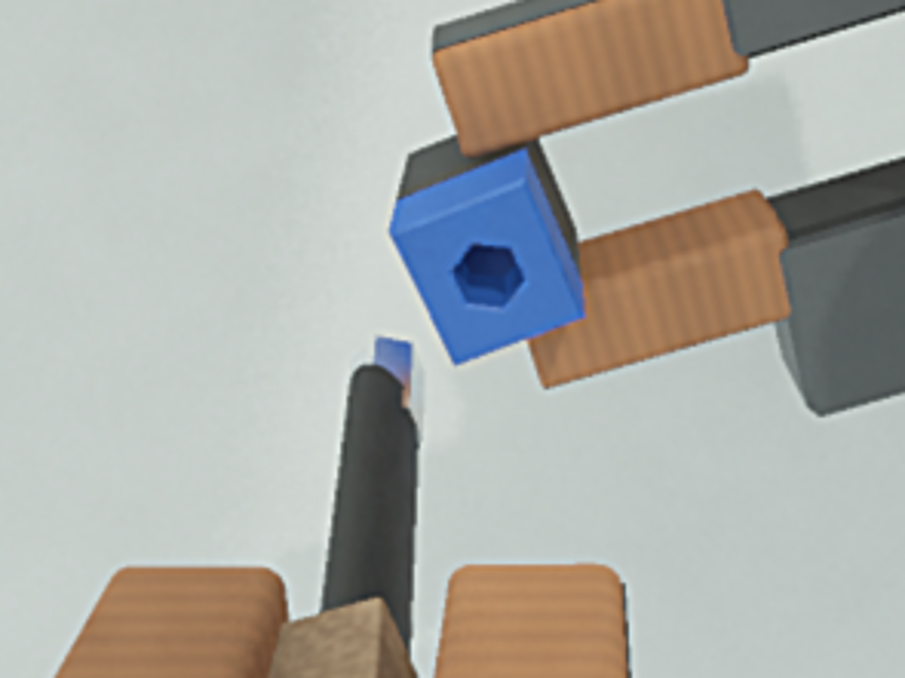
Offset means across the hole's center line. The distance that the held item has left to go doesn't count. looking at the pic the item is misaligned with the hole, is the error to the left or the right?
to the left

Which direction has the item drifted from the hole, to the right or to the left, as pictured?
It has drifted to the left.

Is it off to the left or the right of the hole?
left

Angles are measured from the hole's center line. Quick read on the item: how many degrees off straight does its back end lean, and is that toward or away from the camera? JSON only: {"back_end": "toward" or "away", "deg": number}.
{"back_end": "away", "deg": 3}

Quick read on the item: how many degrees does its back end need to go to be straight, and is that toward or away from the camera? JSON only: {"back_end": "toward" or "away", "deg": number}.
{"back_end": "toward", "deg": 3}

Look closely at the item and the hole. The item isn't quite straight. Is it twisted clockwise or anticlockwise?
clockwise

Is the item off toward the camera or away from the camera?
away from the camera

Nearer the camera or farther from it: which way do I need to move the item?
Nearer the camera.

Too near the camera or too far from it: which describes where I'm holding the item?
Too far from it.

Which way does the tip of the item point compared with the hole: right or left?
Left

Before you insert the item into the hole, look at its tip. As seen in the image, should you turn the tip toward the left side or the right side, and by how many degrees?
The right side, 3 degrees
